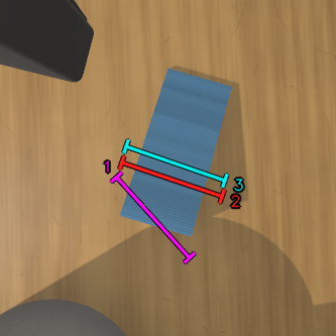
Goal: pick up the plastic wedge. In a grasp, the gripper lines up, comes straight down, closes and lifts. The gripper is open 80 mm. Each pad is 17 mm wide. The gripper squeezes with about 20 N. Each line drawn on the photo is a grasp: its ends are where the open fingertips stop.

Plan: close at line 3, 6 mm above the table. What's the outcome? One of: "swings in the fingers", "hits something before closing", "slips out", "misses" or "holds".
holds
